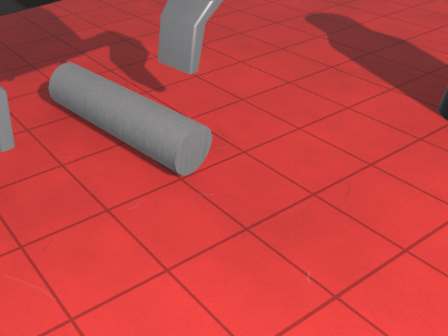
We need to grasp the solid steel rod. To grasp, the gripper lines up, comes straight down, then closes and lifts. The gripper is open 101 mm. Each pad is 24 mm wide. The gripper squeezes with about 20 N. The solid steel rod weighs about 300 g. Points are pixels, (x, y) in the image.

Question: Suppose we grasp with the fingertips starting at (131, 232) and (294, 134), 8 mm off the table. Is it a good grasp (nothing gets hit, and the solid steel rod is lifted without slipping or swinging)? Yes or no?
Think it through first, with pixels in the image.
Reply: Way in: clear.
Between the pads: nothing. They close 5 mm to the side of it.
Answer: No
